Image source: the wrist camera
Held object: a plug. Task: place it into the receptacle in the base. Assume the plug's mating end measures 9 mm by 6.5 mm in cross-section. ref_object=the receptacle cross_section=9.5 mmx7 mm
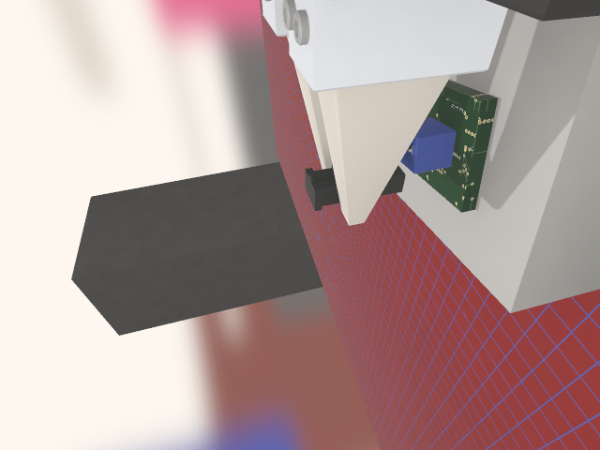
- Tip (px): (397, 174)
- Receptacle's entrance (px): (404, 148)
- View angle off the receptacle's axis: 65 degrees
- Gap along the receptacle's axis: 3.8 mm
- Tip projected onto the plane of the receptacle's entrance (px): (409, 172)
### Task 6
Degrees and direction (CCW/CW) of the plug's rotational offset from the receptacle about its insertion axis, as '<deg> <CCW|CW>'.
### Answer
10 CW
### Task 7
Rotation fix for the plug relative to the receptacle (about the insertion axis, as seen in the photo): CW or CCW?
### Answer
CCW
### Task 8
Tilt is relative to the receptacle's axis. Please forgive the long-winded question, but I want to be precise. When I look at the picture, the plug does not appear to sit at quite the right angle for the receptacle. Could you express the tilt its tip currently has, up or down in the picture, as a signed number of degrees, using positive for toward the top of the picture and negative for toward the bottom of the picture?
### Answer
-2°
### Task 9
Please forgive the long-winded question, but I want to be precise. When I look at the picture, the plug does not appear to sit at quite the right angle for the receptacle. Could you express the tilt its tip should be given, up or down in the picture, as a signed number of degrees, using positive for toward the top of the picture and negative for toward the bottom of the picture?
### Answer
+2°
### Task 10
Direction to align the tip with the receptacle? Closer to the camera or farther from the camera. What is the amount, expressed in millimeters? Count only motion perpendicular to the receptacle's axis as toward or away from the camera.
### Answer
0.9 mm farther
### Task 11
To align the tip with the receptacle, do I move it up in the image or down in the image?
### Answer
Up
